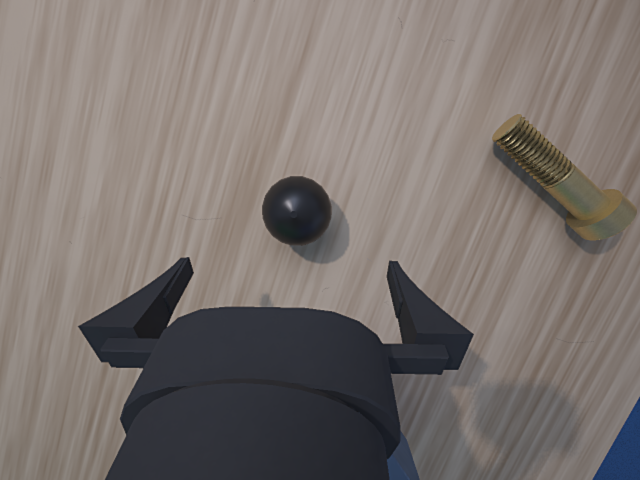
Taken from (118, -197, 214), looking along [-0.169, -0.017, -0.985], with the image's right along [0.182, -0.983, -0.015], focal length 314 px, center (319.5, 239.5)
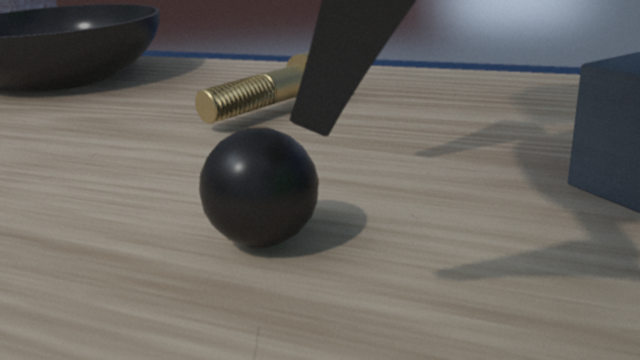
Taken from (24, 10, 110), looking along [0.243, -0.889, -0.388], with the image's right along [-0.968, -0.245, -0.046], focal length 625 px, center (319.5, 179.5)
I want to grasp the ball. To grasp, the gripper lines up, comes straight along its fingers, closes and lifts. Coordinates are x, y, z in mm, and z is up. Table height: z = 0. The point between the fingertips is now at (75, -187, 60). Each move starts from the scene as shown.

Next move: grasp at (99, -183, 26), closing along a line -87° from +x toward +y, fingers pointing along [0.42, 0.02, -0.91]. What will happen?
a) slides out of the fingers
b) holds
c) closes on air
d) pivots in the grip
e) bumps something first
b

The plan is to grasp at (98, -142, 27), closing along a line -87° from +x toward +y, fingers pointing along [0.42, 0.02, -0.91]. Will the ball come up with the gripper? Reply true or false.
false

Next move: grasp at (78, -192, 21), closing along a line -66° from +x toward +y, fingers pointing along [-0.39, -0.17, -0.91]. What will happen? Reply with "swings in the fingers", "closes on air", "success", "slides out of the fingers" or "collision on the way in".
slides out of the fingers

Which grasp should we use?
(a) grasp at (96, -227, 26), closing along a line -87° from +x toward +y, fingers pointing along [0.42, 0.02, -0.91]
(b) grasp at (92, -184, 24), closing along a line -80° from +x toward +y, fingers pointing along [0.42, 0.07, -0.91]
(b)

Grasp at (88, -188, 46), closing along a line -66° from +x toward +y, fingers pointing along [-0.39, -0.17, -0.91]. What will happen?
The fingers miss it, and close on air.

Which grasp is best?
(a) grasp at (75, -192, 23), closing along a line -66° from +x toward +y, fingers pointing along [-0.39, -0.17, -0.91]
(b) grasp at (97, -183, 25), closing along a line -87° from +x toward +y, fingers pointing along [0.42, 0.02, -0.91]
(b)
